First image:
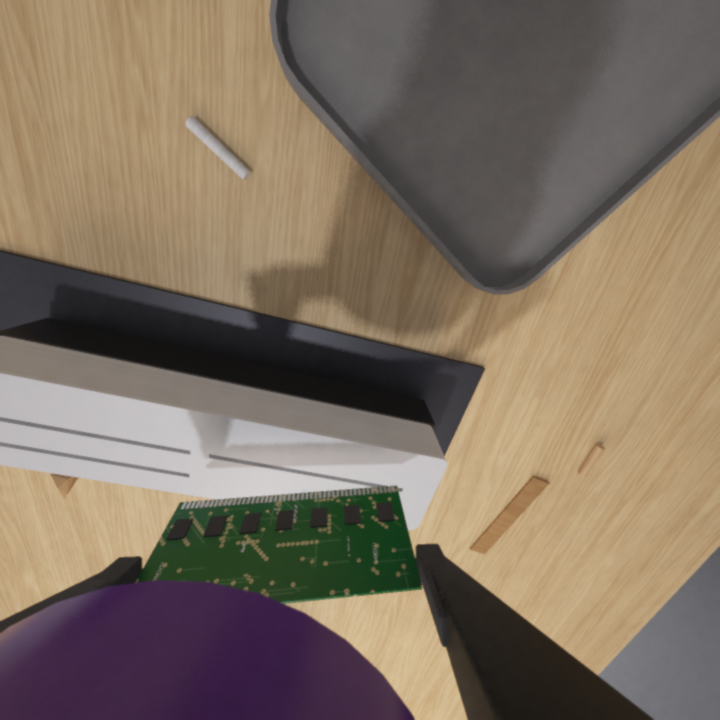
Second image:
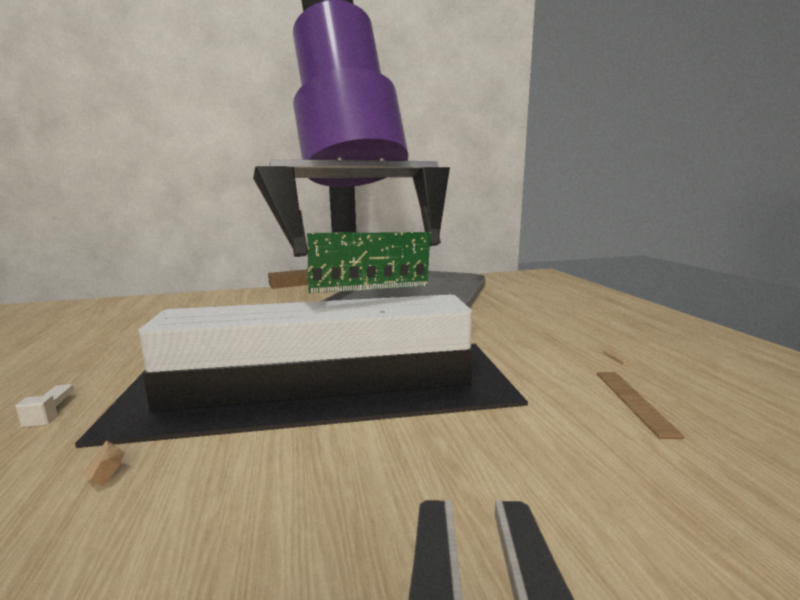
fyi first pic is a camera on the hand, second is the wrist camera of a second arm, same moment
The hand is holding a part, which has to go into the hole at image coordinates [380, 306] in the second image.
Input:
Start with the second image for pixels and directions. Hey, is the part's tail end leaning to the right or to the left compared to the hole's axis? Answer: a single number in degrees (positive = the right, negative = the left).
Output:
3
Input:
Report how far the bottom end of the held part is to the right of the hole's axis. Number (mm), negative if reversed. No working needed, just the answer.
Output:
-6.8
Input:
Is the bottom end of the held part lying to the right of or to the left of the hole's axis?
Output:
Left
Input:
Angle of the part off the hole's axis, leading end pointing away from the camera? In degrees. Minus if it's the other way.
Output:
0
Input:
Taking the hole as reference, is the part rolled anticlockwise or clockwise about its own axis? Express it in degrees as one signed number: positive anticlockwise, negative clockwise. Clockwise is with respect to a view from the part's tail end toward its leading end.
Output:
16
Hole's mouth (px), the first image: x=309, y=473
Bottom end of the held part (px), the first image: x=291, y=494
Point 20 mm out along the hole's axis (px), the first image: x=304, y=507
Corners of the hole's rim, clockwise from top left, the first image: x=212, y=454, x=400, y=488, x=399, y=491, x=212, y=458
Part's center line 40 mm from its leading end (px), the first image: x=276, y=590
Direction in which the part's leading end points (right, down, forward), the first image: [-0.08, -0.40, 0.91]
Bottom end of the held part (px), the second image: x=371, y=289
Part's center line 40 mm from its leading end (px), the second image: x=372, y=237
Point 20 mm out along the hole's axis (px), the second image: x=379, y=281
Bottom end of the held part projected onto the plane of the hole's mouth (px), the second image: x=371, y=307
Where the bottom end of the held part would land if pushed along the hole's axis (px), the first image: x=296, y=471
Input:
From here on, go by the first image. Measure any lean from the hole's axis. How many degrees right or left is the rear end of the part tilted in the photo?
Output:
3° right.
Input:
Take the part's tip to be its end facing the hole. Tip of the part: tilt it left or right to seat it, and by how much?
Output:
Right by 3°
